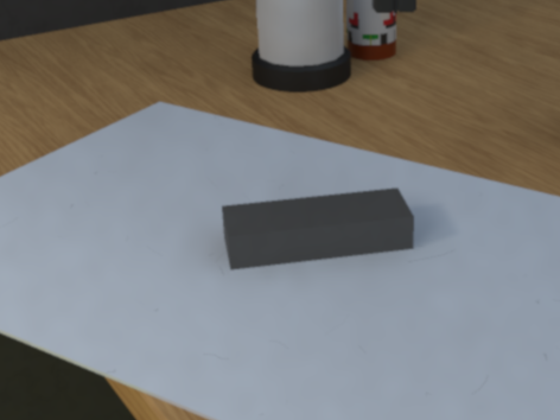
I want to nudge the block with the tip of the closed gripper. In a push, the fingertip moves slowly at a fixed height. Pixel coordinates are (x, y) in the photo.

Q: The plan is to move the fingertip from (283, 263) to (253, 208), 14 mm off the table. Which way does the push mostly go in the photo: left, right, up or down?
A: up

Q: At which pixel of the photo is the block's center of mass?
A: (317, 227)

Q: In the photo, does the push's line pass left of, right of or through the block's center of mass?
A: Left of it

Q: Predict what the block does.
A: It slides, and turns clockwise by about 50° (seen from above).
